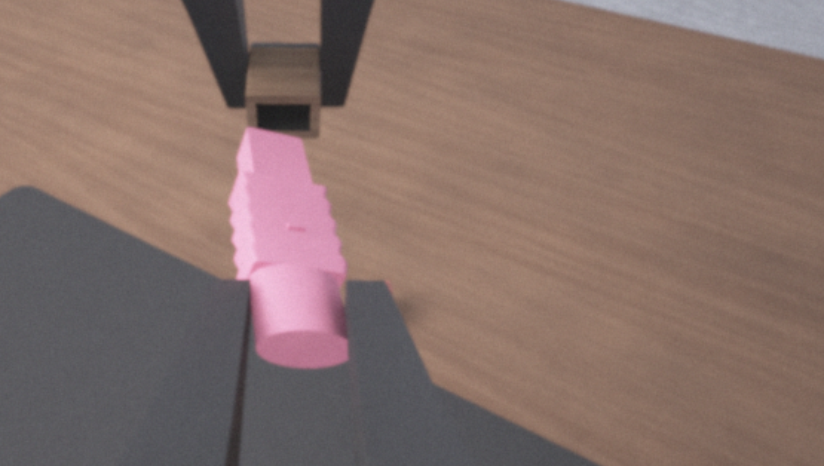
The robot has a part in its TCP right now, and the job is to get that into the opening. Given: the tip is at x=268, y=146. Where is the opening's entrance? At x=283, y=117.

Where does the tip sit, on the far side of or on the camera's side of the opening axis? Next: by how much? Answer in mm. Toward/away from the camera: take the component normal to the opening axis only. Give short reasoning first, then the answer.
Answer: Tip at x=268, y=146, opening at x=283, y=117
Gap along the axis ≈ 13.5 mm
Pushed straight in, it lands at x=270, y=111
Its miss has a component of 6.1 px towards the camera
Scale that way ≈ 3.0 px/mm
Offset = 6.1 / 3.0 = 2.0 mm
=> Camera's side, 2.0 mm

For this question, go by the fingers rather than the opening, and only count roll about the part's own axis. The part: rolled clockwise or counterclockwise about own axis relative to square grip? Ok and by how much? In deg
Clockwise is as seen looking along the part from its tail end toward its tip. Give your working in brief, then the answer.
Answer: Across its tip, its midline runs from x=243, y=141 to x=293, y=152
Square in the fingers, that would run from x=242, y=148 to x=295, y=144
So it's rolled about 19° clockwise
=> Clockwise, 19°

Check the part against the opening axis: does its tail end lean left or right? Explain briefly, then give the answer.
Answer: Tip at x=268, y=146
50 mm back along its center line: x=296, y=298
If it were straight, that would be at x=260, y=321
The difference has a component of 35.6 px right
At about 5.17 px/mm, that's 35.6 / 5.17 = 6.9 mm
Its tail end leans asin(6.9 / 50) = 8° that way, so its tip points left
=> Right

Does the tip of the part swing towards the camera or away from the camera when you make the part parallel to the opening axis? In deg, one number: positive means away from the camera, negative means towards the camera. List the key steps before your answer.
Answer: If it were straight, the part would be seen about 43° from end-on
It's seen about 35° from end-on
Its tail end leans 43 - 35 = 8° towards the camera, so its tip points away from the camera
=> -8

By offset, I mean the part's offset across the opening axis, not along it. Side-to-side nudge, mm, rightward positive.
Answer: 3.4 mm

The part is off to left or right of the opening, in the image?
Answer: Left

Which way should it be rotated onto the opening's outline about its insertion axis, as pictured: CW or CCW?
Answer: CCW

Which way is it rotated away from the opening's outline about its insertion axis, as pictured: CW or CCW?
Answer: CW

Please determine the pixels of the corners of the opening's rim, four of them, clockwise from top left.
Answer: x=255, y=103, x=310, y=103, x=310, y=131, x=257, y=131

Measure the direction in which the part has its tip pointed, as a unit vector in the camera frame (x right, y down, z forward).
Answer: [-0.13, -0.69, 0.71]

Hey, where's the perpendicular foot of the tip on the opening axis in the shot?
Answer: x=282, y=153

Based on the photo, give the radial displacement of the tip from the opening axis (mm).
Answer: 4.0 mm
